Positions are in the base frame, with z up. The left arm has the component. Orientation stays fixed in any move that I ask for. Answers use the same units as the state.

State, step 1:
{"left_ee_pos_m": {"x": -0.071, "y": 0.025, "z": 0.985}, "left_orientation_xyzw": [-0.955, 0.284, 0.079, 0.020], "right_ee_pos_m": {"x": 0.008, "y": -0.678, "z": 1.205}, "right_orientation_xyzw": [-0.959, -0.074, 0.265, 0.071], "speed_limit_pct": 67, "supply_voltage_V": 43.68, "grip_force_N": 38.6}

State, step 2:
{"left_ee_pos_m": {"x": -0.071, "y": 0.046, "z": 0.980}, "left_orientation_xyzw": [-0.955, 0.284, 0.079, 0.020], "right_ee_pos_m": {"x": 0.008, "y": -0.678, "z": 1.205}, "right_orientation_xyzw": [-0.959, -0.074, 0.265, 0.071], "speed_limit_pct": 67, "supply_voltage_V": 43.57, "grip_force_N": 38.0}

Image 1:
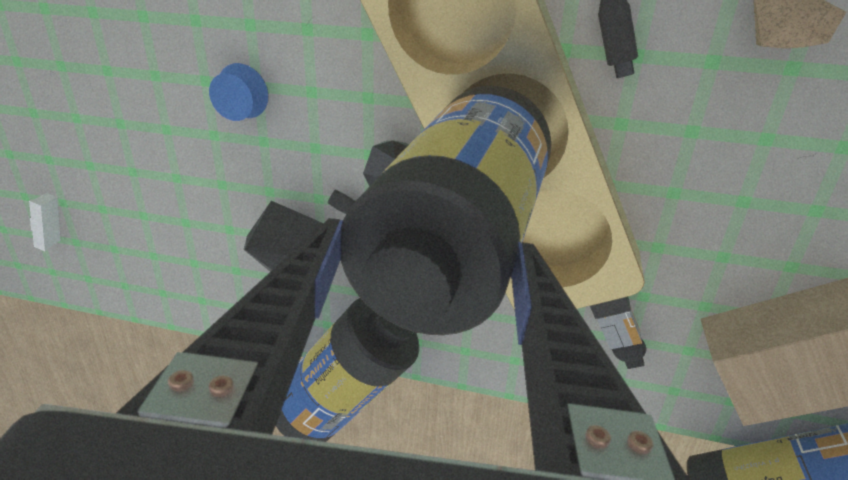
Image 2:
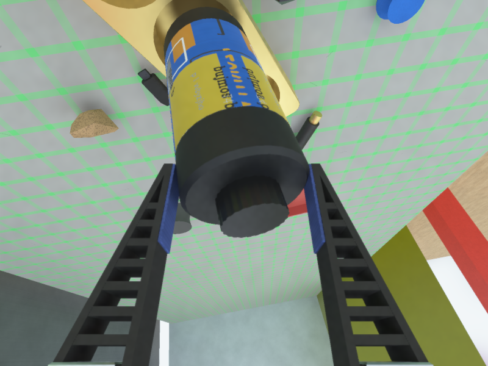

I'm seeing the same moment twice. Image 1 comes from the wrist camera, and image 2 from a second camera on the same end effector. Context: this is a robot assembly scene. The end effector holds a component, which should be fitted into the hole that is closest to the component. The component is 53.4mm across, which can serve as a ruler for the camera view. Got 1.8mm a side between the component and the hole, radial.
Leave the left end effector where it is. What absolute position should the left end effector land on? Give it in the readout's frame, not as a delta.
{"x": -0.071, "y": 0.046, "z": 0.980}
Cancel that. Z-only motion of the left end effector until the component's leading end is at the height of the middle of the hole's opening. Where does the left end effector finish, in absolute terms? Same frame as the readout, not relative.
{"x": -0.071, "y": 0.046, "z": 0.967}
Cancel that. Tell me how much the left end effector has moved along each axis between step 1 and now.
{"x": 0.000, "y": 0.021, "z": -0.005}
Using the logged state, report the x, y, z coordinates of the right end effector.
{"x": 0.008, "y": -0.678, "z": 1.205}
